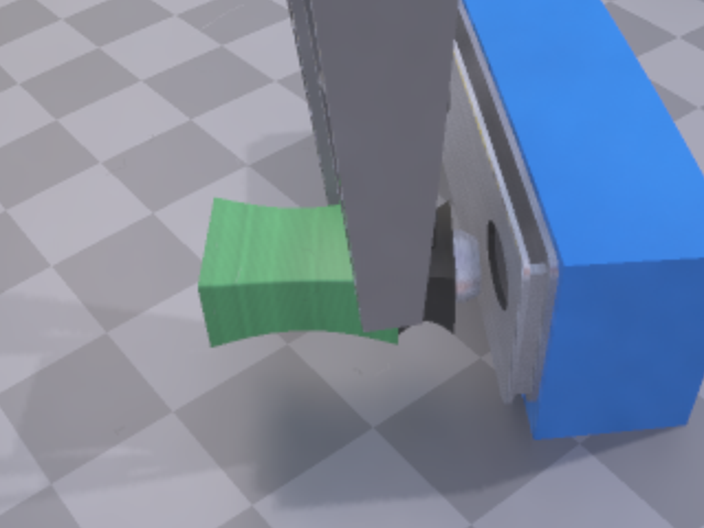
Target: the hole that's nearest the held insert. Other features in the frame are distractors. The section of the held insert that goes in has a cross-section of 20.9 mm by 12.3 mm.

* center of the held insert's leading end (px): [477, 265]
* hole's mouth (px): [497, 264]
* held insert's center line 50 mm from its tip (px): [261, 269]
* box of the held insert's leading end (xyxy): [475, 237, 480, 294]
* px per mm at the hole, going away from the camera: 0.8
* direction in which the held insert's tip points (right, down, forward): [0.99, -0.01, -0.10]
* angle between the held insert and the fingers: 89 degrees
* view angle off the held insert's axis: 85 degrees
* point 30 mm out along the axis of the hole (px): [367, 274]
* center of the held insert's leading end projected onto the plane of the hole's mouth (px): [495, 264]
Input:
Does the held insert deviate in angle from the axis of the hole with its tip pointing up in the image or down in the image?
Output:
down
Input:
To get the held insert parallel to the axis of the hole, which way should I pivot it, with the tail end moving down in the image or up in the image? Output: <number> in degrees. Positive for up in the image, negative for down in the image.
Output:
-4
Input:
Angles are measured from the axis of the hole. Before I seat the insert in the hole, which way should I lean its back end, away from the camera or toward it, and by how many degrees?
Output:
Toward the camera, by 5 degrees.
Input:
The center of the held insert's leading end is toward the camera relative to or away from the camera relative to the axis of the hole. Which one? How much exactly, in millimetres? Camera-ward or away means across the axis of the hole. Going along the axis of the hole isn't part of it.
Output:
Unclear from this view: somewhere between 4.0 mm toward and 8.0 mm away. A closer look or another angle would help.
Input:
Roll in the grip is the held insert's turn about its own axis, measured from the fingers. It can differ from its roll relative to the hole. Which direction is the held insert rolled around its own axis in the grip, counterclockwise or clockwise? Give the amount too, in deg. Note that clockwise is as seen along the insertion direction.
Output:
clockwise, 14 degrees
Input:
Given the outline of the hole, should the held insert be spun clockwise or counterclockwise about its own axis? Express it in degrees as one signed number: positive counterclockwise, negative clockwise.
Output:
0
